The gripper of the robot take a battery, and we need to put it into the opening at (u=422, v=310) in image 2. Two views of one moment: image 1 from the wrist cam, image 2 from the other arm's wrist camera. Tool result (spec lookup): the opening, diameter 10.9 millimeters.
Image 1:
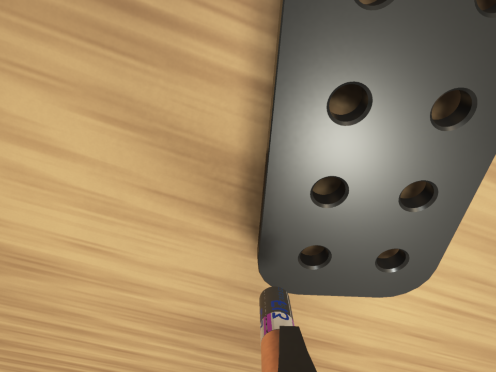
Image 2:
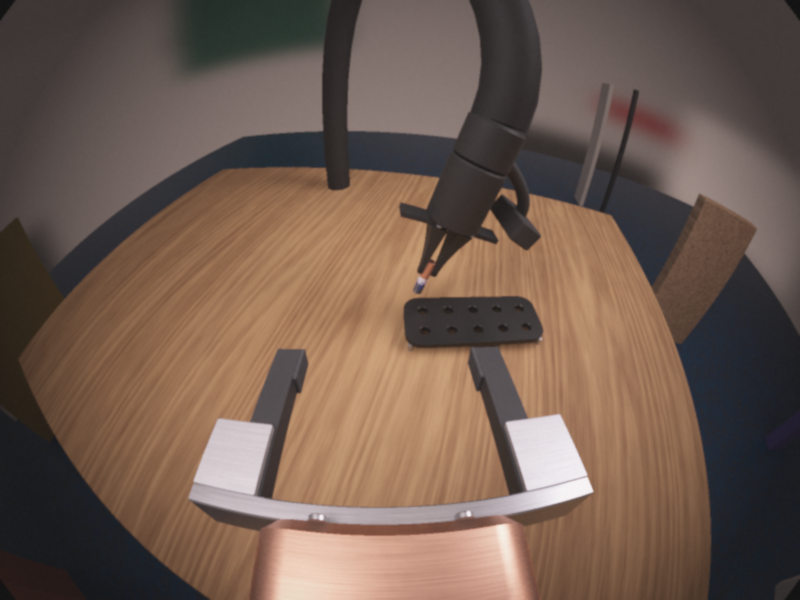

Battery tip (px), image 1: (274, 299)
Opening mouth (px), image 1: (314, 257)
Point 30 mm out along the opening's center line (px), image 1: (331, 329)
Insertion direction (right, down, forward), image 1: [0.00, -0.54, 0.84]
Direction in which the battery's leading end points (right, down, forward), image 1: [0.01, -0.25, 0.97]
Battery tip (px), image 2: (417, 291)
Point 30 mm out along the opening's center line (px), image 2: (424, 291)
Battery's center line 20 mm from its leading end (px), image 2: (423, 278)
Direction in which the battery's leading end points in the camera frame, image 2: [-0.32, 0.71, 0.63]
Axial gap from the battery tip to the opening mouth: 15 mm
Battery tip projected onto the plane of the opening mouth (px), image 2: (416, 300)
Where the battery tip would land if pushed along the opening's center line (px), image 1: (271, 267)
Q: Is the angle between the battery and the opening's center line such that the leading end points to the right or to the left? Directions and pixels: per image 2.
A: Left
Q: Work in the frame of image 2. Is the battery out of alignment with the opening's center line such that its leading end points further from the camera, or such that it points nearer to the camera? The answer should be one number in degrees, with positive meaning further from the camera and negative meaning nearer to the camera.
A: -4
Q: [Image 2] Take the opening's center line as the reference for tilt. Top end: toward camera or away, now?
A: away
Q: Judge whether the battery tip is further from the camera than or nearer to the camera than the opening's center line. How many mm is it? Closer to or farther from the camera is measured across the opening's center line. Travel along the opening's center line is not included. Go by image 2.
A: 15 mm further
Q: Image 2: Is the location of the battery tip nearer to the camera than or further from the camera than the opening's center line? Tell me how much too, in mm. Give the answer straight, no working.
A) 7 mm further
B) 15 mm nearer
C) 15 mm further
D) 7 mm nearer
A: C
